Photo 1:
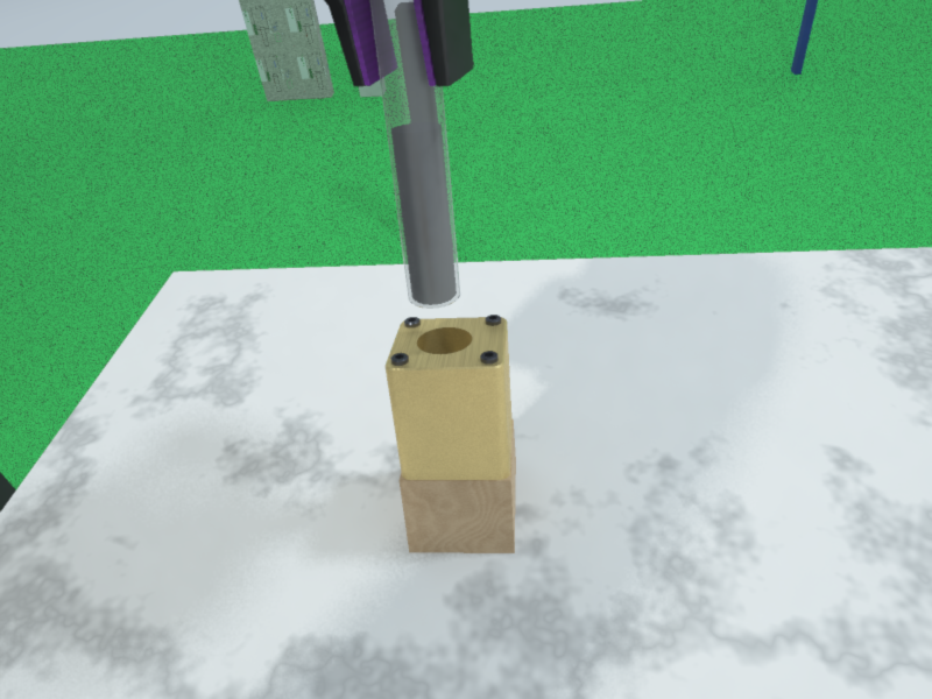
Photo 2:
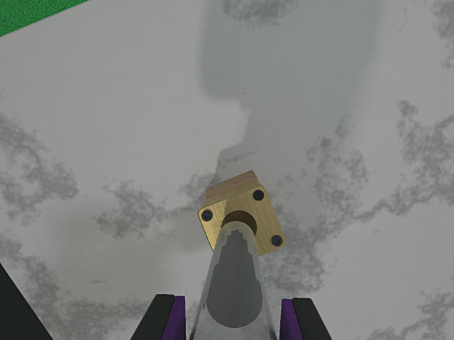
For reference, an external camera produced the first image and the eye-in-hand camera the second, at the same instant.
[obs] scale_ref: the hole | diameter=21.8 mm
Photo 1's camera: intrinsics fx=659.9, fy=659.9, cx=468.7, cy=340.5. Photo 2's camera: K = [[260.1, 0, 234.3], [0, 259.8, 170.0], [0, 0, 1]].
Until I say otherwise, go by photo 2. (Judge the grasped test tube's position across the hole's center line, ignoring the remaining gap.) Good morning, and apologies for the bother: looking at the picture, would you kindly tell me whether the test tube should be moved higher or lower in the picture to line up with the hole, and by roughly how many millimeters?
Higher, by 1 mm
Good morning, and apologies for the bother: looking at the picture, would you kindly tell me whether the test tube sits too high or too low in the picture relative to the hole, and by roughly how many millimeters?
Too low, by 1 mm
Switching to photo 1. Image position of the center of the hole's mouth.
[444, 340]
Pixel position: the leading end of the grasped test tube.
[434, 298]
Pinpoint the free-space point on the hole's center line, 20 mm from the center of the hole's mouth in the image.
[439, 293]
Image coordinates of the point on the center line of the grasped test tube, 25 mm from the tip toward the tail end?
[427, 234]
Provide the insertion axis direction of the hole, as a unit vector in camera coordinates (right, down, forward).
[0.07, 0.87, 0.48]
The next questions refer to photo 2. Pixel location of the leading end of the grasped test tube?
[236, 238]
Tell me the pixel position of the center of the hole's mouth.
[239, 228]
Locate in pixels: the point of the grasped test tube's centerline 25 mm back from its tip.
[235, 255]
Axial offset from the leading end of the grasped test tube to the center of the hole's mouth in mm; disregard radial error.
18 mm
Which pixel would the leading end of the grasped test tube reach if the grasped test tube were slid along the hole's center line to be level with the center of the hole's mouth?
[236, 229]
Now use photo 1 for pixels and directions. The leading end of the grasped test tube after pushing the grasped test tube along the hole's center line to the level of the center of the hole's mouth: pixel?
[439, 340]
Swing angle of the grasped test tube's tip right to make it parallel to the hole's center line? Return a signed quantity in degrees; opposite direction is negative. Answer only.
0
